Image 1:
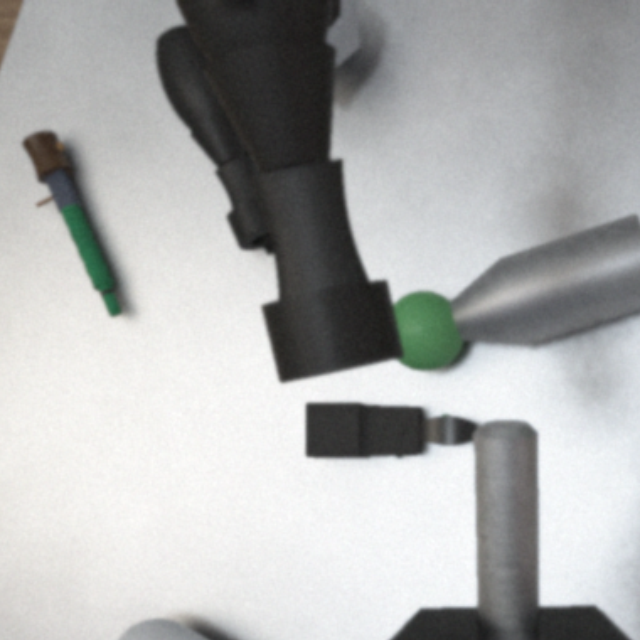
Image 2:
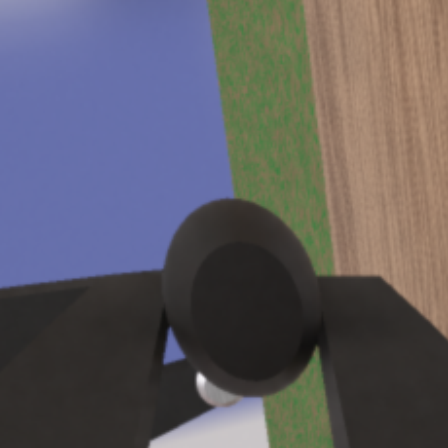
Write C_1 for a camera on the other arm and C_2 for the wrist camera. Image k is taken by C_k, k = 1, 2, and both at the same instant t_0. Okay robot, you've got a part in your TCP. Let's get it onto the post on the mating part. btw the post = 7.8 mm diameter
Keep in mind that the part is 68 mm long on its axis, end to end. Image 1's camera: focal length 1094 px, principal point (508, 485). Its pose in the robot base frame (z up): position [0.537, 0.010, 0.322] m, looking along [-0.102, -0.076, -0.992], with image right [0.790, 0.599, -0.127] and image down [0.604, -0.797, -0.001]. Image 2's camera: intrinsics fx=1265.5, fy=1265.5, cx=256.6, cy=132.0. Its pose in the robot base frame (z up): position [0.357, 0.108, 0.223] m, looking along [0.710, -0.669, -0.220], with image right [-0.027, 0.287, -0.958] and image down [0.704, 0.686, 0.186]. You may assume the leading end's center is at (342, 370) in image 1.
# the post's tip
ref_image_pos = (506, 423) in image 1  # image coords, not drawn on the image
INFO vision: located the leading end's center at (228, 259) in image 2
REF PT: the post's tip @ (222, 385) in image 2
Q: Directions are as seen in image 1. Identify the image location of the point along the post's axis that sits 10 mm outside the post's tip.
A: (504, 339)
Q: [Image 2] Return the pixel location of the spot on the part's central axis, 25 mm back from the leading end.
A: (233, 273)
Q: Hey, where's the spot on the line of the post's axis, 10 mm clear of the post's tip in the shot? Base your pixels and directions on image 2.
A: (221, 412)
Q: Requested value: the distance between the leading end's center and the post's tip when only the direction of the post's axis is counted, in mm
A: 5.6
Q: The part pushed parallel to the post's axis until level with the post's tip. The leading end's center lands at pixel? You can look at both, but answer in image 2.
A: (229, 249)
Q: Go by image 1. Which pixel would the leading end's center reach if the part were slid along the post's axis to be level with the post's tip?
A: (344, 415)
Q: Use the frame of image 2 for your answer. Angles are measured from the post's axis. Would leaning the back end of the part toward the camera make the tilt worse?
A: Yes
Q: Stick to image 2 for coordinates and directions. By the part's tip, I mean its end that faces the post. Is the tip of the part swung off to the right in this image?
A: No.
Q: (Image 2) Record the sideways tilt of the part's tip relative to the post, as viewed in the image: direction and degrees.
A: Left, 2°
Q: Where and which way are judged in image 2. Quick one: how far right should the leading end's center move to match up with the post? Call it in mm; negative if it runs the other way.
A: -0.1
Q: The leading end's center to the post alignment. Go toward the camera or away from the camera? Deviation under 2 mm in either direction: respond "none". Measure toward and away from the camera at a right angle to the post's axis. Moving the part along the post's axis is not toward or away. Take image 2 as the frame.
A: Away
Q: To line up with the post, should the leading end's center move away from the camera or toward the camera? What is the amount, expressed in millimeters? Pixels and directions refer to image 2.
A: 21.3 mm away
